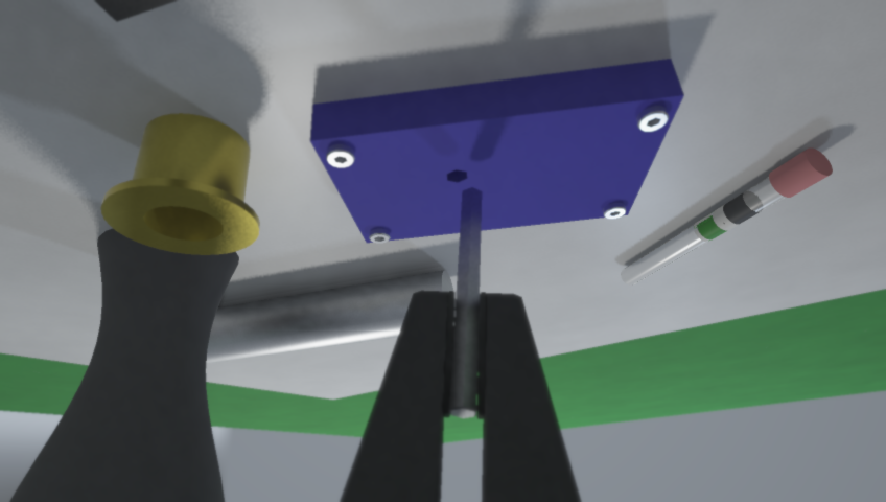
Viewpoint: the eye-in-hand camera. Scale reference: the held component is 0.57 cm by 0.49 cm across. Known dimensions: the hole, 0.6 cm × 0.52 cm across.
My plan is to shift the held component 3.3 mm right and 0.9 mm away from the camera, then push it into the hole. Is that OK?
Not yet. That move goes the wrong way. Swing the held component's tail end 6 degrees right and 13 degrees away from the camera, pivoting on its leading end. Roll it 5 degrees counterclockwise, as seen from its tail end. Move the held component 3.3 mm left and 0.9 mm away from the camera. Then guide it straight in.
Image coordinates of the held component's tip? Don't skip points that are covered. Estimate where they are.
(472,194)
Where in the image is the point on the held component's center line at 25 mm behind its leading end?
(468,275)
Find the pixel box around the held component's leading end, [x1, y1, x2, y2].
[462, 186, 482, 201]
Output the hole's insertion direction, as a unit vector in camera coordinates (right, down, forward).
[-0.07, -0.90, 0.43]
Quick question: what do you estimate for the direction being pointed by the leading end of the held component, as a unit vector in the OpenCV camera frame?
[0.07, -0.79, 0.61]
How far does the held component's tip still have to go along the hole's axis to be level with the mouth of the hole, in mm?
6.4 mm
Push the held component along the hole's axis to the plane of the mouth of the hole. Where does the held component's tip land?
(469,173)
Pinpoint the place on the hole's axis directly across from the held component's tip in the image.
(459,197)
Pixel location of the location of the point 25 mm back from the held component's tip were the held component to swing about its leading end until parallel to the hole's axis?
(481,286)
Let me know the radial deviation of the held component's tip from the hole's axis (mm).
3.4
